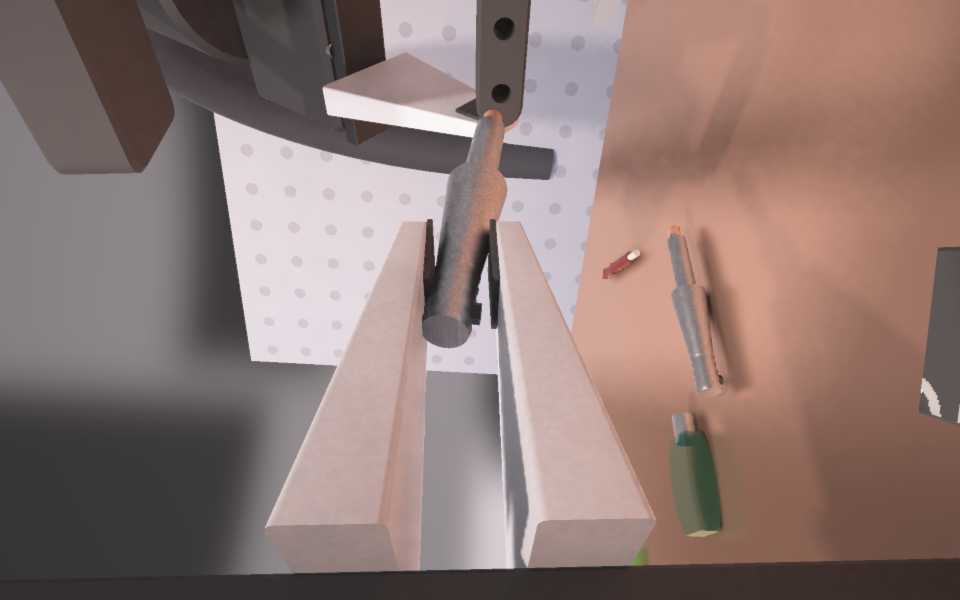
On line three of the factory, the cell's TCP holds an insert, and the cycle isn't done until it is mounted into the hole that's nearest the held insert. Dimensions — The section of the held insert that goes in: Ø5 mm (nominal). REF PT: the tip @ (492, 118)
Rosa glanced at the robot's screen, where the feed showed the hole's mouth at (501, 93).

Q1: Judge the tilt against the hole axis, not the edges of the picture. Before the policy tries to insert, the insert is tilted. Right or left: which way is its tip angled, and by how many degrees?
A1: Right, 8.3 degrees

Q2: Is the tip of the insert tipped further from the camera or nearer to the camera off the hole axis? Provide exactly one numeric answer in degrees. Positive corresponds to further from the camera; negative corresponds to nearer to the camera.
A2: +1.6

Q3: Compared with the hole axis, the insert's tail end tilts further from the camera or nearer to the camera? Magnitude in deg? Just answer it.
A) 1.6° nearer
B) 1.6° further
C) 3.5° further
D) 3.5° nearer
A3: A

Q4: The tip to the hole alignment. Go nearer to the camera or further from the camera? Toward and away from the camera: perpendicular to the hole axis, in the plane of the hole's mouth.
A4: further

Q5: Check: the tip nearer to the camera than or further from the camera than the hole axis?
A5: nearer

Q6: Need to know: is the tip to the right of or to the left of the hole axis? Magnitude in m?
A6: left, 0.003 m

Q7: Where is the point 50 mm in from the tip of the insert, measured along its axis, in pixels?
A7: (466, 234)

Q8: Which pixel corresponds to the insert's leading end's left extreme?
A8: (483, 119)

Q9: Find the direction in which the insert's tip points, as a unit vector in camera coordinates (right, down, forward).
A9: [0.12, -0.69, 0.71]

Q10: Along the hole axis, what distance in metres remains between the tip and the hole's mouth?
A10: 0.016 m

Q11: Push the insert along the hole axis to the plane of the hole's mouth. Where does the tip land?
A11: (490, 92)

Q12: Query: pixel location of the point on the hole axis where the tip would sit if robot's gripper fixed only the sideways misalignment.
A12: (504, 119)
